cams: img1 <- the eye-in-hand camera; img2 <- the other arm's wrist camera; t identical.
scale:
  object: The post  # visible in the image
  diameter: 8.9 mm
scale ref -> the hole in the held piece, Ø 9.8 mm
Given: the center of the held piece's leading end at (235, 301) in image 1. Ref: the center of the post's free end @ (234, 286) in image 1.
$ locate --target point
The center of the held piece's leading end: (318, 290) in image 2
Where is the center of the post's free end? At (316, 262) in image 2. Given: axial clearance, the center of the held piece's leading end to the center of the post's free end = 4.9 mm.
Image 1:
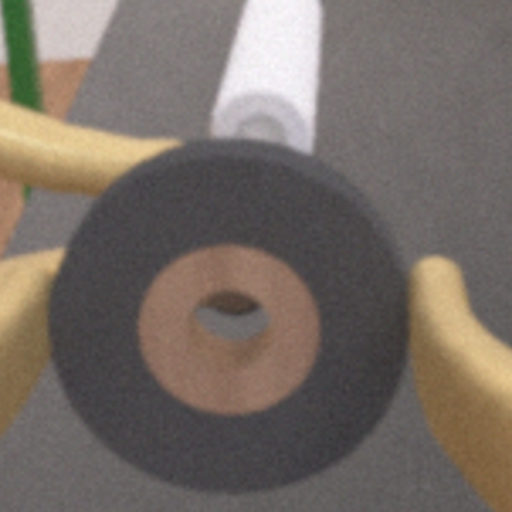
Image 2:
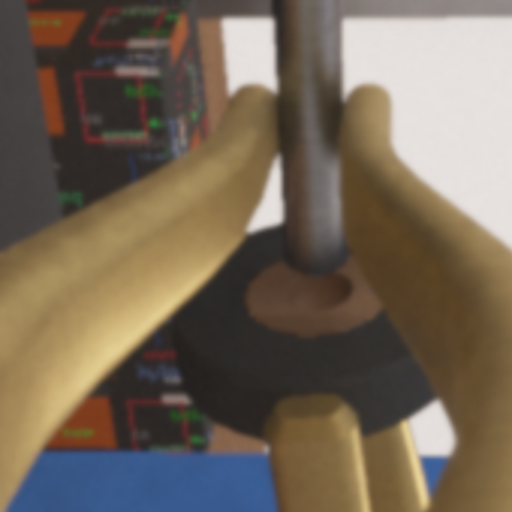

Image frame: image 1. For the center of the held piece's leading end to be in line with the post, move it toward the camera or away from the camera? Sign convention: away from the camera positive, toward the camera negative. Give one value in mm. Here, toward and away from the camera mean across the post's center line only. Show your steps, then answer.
Image 1: leading end at (235, 301), post at (234, 286)
Image 2: leading end at (318, 290), post at (316, 262)
Let g be the gap along the axis, d the offset away from image 1's camera, and s the offset to the right in image 1
s ≈ 0.4 mm
In image 1 it looks 1.8 mm out along the axis: 0.39 g + 0.92 d = 1.8
In image 2 it looks 3.9 mm out along the axis: 0.84 g + 0.06 d - 0.54 s = 3.9
Solving: g = 4.9 mm, d = -0.1 mm
Answer: 0.1
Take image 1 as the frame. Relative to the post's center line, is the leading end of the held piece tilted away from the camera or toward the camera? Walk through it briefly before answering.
Leading end at (235, 301)
10 mm back along its center line: (229, 333)
If it were straight, that would be at (228, 337)
The difference has a component of 3.5 px toward the camera
At about 8.1 px/mm, that's 3.5 / 8.1 = 0.4 mm
Its rear end leans asin(0.4 / 10) = 2° that way, so its leading end points away from the camera
Answer: away
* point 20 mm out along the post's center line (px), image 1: (221, 357)
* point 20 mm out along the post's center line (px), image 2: (320, 381)
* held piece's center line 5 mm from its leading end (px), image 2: (320, 320)
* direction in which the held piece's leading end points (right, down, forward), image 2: [-0.04, -0.92, -0.40]
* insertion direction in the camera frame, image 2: [0.00, -0.92, -0.40]
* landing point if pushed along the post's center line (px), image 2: (317, 261)
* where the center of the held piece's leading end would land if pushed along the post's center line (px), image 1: (237, 286)
